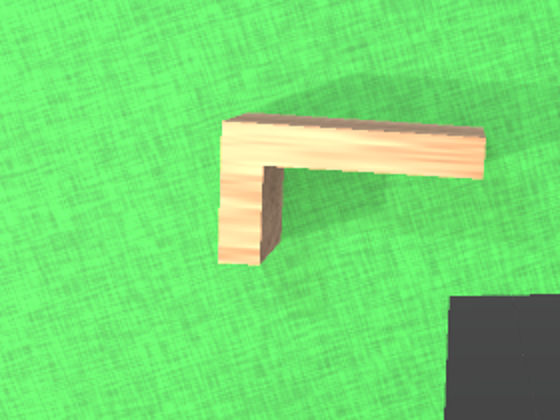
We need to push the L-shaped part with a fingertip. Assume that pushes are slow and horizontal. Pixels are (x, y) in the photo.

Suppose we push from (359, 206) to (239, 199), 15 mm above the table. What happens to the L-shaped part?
It slides, and turns clockwise by about 10° (seen from above).
